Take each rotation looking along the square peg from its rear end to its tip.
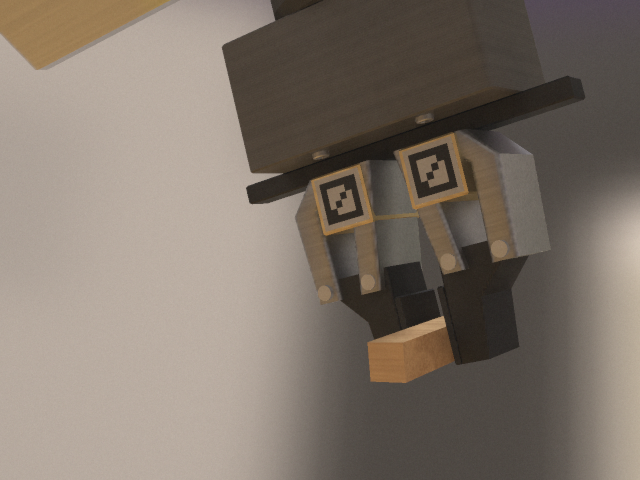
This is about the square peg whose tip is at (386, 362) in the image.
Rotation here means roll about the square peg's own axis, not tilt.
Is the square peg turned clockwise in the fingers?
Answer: No
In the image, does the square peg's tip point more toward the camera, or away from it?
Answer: Toward
